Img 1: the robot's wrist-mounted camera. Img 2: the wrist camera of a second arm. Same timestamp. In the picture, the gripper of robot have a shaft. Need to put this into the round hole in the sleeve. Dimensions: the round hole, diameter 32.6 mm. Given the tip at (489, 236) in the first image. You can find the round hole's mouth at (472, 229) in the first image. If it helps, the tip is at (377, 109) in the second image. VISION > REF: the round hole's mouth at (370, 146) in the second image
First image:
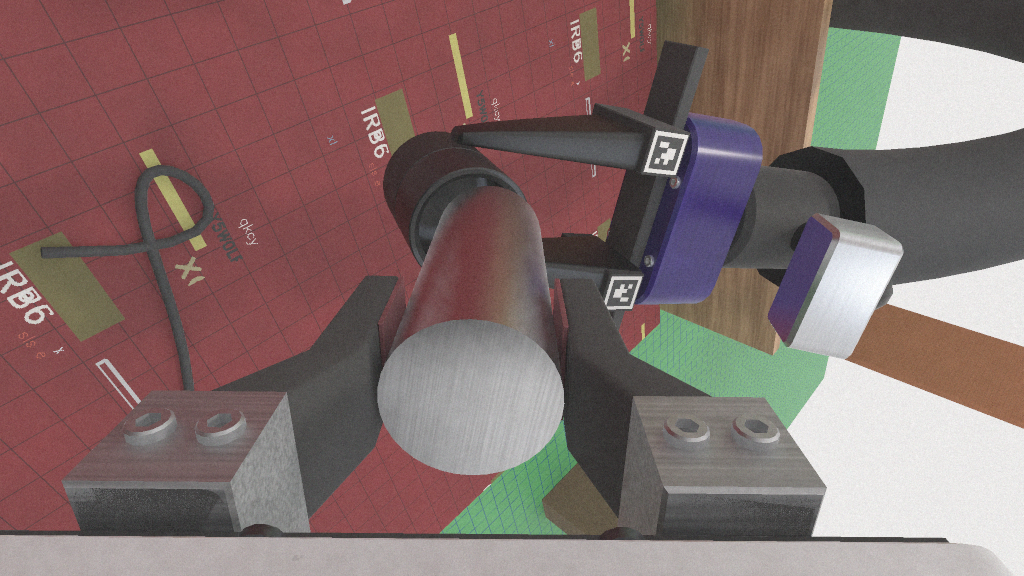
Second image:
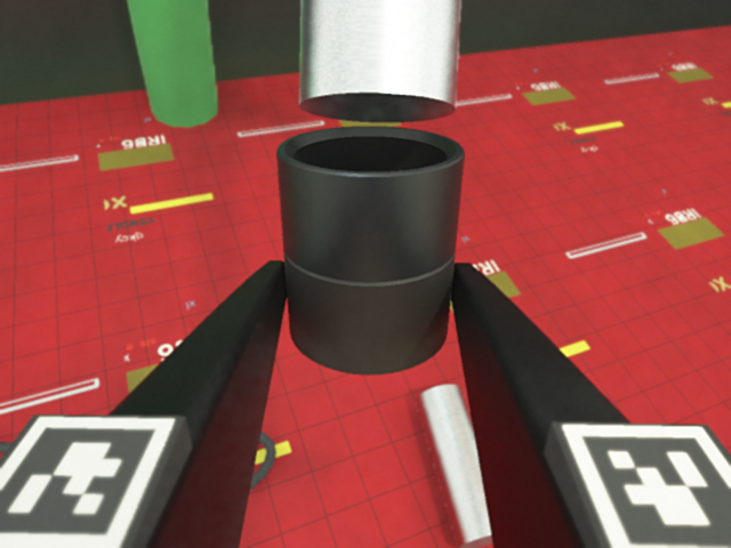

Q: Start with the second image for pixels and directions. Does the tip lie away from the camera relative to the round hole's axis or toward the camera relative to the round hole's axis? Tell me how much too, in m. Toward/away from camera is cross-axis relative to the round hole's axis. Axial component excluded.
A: 0.003 m toward

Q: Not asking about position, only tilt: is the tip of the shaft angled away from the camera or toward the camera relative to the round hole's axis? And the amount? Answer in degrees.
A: 21° toward
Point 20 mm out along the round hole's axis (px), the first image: (493, 256)
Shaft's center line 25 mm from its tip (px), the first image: (485, 267)
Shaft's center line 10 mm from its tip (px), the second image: (378, 57)
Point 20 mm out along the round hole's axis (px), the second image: (371, 44)
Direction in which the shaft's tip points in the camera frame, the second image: [-0.03, 0.99, 0.10]
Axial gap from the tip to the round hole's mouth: 0.008 m
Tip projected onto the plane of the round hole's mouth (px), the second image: (376, 149)
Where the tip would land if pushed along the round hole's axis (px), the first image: (481, 226)
